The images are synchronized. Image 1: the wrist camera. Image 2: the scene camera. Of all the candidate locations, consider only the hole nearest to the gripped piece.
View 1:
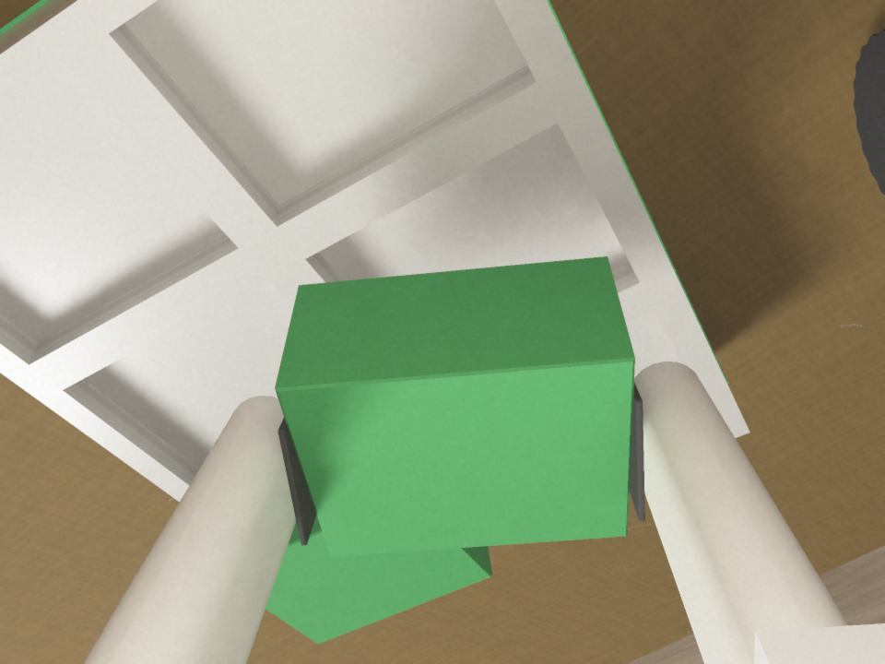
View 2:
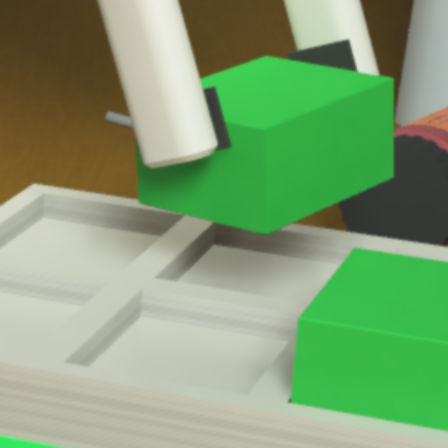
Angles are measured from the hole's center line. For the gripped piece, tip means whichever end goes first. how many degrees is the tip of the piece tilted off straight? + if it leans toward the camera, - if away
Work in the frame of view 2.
-2°

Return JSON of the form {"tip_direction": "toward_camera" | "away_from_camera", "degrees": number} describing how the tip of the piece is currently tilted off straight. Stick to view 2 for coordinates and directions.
{"tip_direction": "away_from_camera", "degrees": 2}

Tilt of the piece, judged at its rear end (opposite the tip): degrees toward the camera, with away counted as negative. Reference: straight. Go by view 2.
2°

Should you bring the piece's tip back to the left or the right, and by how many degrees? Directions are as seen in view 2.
The left, 6°

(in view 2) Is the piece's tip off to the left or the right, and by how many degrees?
The right, 6°

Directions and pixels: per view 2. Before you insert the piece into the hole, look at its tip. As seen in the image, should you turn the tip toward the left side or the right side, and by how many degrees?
The left side, 6 degrees

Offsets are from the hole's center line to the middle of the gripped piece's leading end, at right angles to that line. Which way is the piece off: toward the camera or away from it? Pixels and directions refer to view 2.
Toward the camera, 7.6 mm.

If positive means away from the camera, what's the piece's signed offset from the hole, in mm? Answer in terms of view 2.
-7.6 mm

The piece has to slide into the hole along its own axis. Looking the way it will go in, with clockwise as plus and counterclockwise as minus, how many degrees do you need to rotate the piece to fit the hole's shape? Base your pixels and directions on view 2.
-23°

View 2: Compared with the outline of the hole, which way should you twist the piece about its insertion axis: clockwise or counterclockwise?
Twist it counterclockwise.
